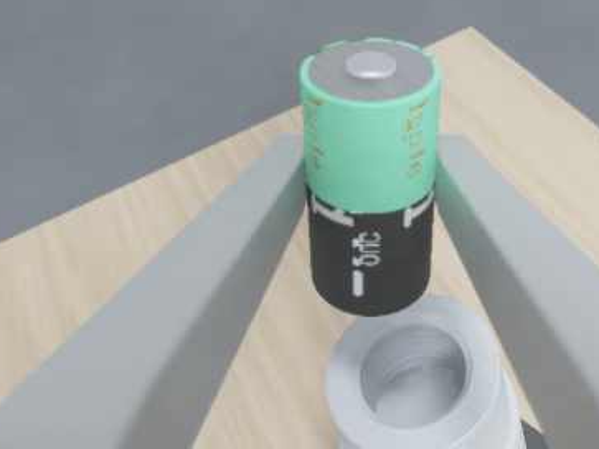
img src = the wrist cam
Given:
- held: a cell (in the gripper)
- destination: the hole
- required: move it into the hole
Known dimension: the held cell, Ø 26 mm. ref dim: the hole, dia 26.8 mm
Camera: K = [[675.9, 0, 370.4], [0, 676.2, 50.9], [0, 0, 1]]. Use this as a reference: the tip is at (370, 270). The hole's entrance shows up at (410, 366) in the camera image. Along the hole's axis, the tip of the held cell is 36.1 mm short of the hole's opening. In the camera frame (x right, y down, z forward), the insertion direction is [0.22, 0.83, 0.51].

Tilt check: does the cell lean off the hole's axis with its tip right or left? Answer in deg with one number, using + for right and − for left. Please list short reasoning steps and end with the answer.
Tip at (370, 270)
50 mm back along its center line: (370, 68)
If it were straight, that would be at (308, 84)
The difference has a component of 64.6 px right
At about 5.5 px/mm, that's 64.6 / 5.5 = 11.7 mm
Its rear end leans asin(11.7 / 50) = 14° that way, so its tip points left
Answer: -14
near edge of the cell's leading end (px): (386, 316)
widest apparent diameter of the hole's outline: 110 px
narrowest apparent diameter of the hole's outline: 98 px
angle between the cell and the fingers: 72 deg
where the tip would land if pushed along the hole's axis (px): (403, 368)
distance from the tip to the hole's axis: 1.7 mm
